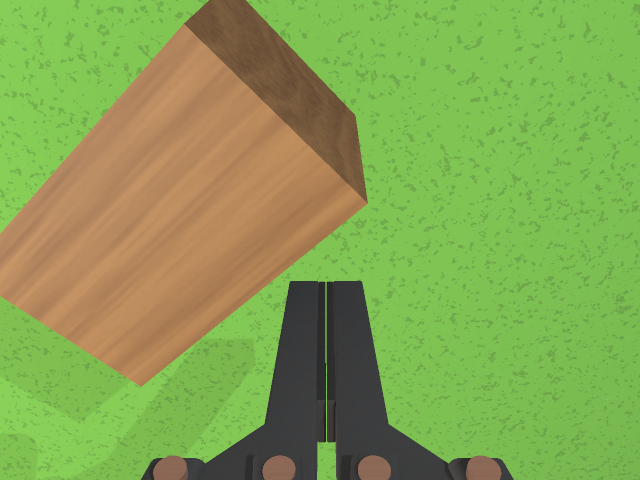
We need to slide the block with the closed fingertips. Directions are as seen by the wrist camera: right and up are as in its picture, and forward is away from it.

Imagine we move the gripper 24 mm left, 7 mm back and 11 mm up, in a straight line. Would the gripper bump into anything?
Yes

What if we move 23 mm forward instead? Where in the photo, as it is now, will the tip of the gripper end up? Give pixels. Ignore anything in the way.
(325, 290)
